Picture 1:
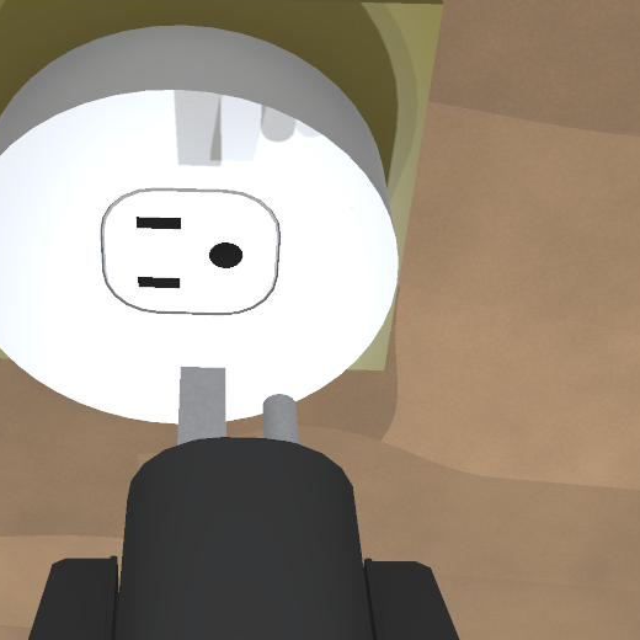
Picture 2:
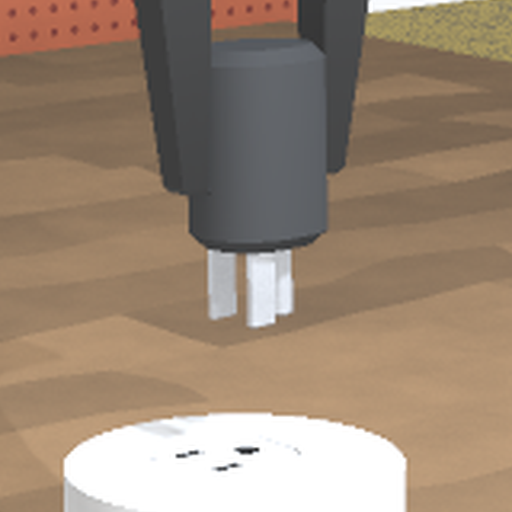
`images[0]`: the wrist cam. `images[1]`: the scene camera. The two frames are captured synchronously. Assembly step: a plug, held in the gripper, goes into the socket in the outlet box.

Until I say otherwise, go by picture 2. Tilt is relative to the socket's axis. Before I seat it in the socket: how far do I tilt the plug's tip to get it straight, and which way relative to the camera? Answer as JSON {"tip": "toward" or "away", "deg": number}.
{"tip": "away", "deg": 2}
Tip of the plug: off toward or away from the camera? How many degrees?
Toward, 2°
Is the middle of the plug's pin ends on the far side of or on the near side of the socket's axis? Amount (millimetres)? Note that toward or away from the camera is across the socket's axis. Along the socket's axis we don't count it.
far side, 3.3 mm
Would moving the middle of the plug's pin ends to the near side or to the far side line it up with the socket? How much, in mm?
near side, 3.3 mm
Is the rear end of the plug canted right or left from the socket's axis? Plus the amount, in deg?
left, 1°
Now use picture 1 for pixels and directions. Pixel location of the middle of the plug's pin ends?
(238, 402)
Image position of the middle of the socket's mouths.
(190, 254)
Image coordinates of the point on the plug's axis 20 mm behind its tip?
(240, 515)
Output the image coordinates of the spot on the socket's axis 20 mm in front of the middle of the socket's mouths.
(185, 340)
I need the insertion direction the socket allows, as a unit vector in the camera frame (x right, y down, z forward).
[0.04, -0.60, 0.80]
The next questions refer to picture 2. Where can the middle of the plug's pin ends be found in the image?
(260, 317)
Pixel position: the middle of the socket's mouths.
(226, 455)
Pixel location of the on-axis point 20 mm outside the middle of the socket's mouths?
(225, 366)
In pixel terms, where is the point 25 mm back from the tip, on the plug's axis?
(257, 201)
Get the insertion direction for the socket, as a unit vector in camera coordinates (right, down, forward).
[0.02, 0.96, 0.28]
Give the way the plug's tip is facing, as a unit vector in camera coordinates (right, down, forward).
[0.03, 0.97, 0.25]
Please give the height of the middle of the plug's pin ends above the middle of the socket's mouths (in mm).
29.7 mm
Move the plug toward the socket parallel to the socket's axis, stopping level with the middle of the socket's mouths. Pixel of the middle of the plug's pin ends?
(261, 450)
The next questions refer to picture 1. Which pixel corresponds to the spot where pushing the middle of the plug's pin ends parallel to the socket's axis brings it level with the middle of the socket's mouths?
(238, 267)
